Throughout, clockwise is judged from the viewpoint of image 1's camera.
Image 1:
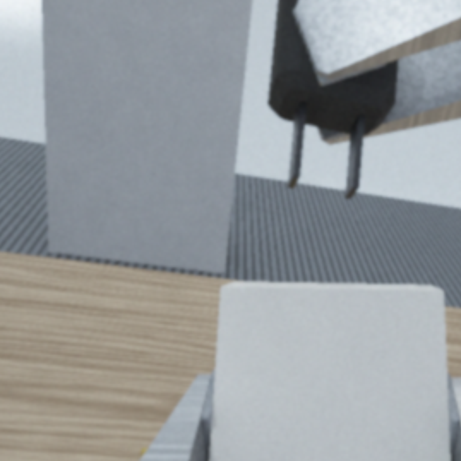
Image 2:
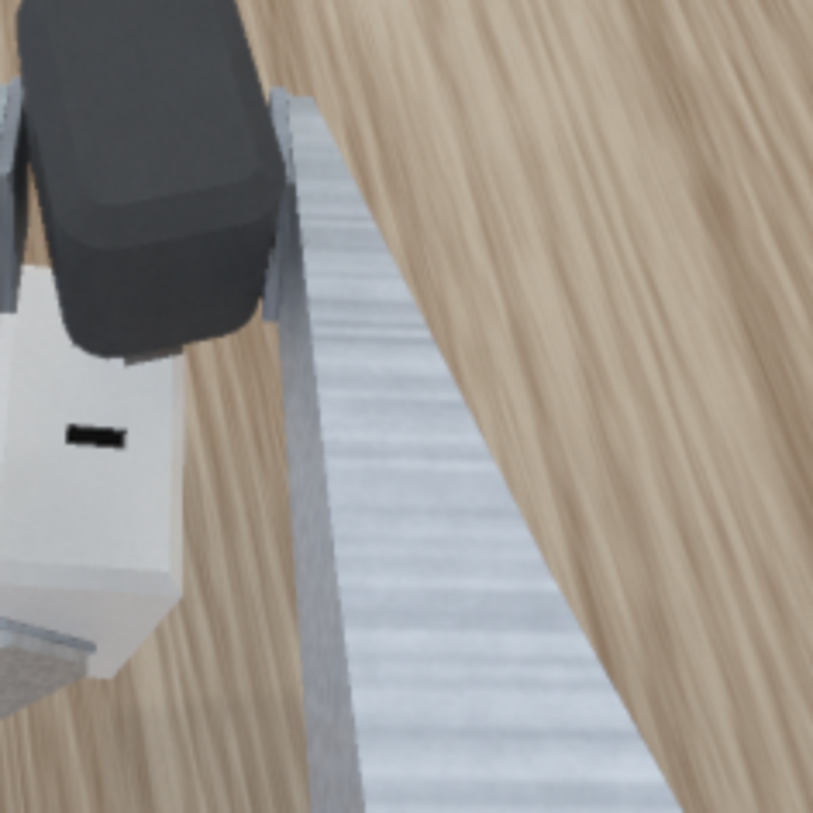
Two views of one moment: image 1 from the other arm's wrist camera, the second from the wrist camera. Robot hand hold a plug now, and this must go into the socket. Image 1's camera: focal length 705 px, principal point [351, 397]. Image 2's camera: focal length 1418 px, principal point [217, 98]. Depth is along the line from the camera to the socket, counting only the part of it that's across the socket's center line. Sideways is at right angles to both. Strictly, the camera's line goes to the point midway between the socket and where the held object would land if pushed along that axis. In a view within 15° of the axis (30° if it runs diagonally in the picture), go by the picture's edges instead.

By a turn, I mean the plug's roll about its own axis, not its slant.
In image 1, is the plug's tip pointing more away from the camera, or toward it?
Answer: toward
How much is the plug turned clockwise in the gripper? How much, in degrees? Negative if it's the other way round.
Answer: 14
